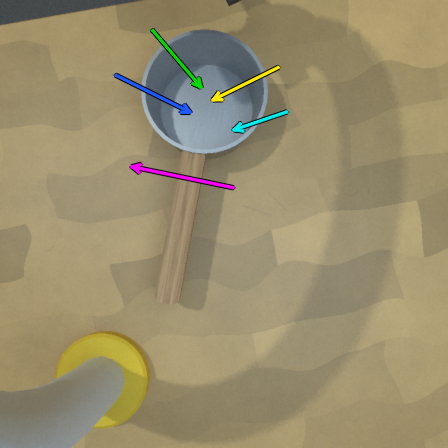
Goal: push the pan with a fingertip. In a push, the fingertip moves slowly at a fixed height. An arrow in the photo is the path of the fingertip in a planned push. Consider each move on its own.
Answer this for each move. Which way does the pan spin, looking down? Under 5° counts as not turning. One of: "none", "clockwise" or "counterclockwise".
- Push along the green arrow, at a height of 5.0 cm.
clockwise
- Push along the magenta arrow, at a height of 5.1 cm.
clockwise
